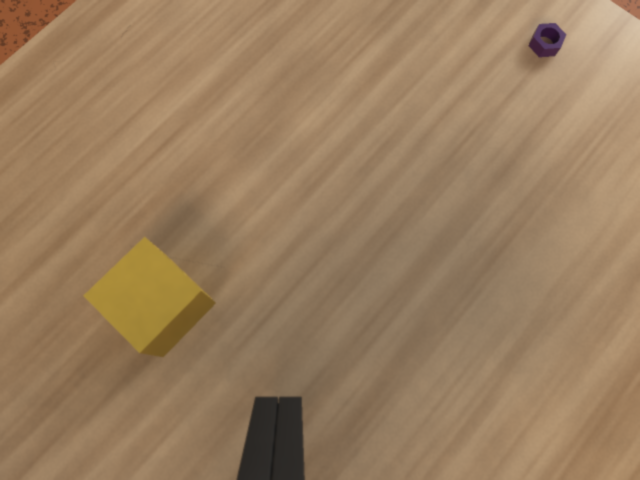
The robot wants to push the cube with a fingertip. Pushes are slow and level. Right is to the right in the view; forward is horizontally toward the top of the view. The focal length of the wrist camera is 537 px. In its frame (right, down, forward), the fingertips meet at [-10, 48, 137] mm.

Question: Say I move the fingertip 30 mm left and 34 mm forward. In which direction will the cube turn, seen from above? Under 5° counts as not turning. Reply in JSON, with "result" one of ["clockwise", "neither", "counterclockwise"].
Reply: {"result": "counterclockwise"}
